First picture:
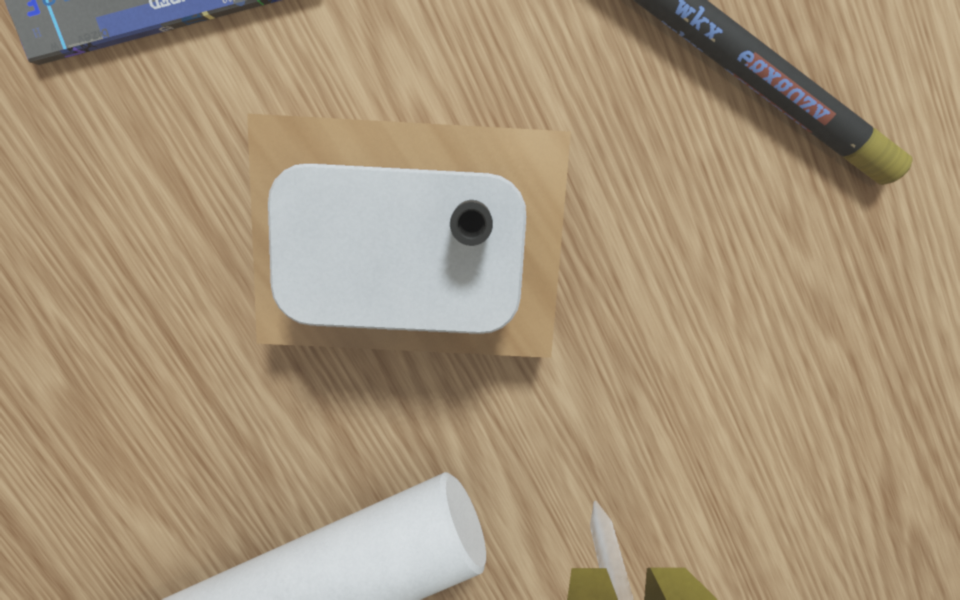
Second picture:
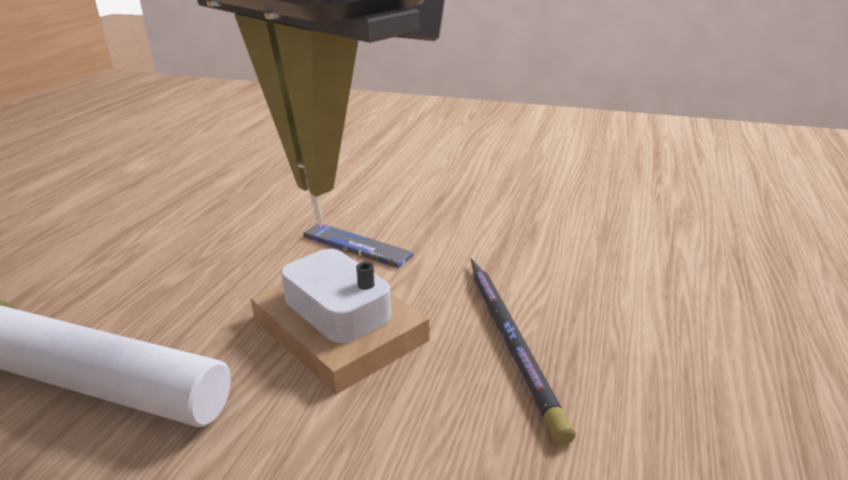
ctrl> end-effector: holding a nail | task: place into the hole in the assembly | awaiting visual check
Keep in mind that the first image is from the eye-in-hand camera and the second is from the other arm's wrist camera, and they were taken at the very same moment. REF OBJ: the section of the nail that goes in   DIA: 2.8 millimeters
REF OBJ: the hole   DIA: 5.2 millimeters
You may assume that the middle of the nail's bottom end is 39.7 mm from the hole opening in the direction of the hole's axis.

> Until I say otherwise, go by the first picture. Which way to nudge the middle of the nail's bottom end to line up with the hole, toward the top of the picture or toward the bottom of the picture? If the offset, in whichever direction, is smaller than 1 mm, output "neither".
Up
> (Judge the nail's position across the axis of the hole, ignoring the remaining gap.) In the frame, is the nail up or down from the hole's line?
It's down from the line in the frame.
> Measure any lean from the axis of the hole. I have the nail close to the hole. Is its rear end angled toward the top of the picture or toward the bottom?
Bottom
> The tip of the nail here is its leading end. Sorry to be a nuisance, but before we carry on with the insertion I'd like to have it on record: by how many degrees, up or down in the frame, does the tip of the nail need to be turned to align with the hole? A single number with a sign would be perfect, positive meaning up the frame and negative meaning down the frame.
-6°
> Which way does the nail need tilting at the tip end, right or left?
Left
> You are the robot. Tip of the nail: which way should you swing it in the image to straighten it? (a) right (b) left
b
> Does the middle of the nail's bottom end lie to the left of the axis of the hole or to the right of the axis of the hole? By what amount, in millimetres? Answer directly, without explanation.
Right, 16 mm
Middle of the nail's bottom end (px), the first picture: (595, 502)
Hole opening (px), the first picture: (471, 224)
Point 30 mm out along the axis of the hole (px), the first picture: (469, 243)
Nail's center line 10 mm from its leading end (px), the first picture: (610, 562)
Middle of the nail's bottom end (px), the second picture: (321, 227)
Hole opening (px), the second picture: (364, 266)
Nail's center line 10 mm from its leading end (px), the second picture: (315, 205)
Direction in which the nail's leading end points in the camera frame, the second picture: [0.12, 0.84, 0.52]
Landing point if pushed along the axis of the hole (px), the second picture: (330, 311)
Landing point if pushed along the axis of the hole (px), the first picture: (552, 385)
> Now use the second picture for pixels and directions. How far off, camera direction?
33 mm too close to the camera.
